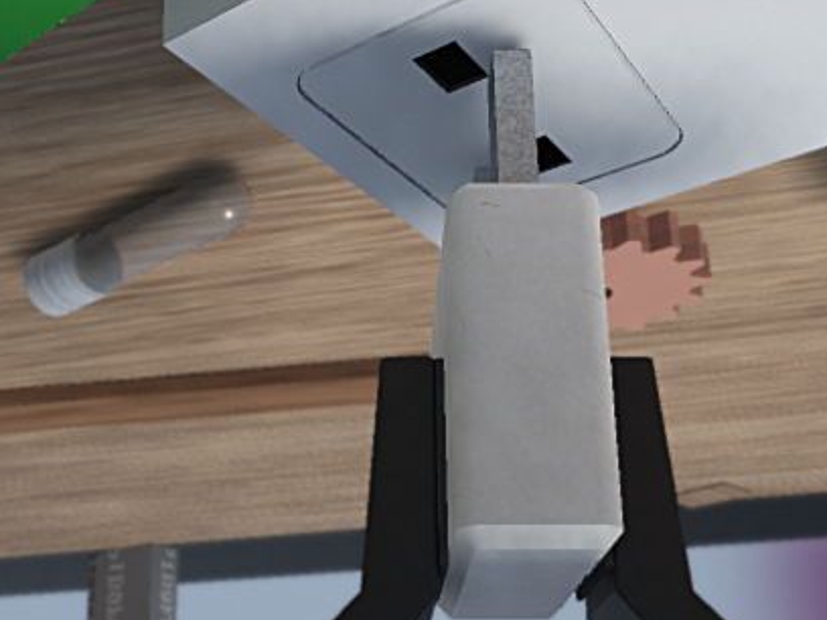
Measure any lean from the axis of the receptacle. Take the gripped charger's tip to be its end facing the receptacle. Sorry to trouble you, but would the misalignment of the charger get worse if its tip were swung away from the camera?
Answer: Yes
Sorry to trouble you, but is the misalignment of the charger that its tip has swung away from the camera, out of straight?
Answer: Yes
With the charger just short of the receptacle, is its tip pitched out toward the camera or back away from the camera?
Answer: Back away from the camera
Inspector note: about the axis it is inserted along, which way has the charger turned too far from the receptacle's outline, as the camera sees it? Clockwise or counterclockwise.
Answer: clockwise
